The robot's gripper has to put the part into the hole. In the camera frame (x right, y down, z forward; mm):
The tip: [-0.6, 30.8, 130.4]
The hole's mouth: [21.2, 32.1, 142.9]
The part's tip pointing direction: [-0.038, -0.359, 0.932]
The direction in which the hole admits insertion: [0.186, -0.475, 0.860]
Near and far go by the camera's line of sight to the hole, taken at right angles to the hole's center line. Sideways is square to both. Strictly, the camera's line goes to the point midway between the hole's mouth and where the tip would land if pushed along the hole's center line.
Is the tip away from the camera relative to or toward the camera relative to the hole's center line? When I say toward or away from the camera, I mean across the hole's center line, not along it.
toward
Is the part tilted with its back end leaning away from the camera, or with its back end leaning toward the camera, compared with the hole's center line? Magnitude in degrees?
toward, 9°
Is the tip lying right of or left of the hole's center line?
left
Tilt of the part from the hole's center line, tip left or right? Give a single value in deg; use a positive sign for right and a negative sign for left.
-12
